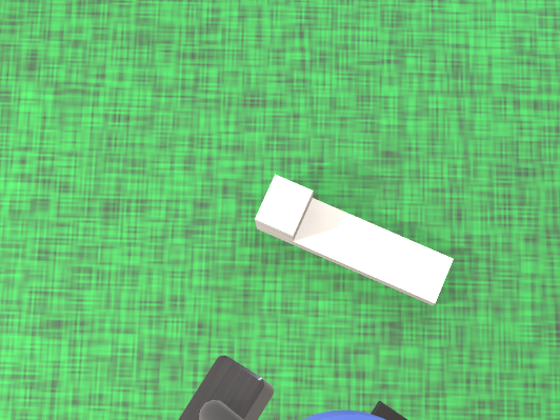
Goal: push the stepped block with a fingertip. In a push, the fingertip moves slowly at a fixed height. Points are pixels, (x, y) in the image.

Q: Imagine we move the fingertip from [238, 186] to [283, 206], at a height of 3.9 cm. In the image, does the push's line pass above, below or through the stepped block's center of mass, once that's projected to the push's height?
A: Through it

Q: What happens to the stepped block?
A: It slides along with almost no turn.
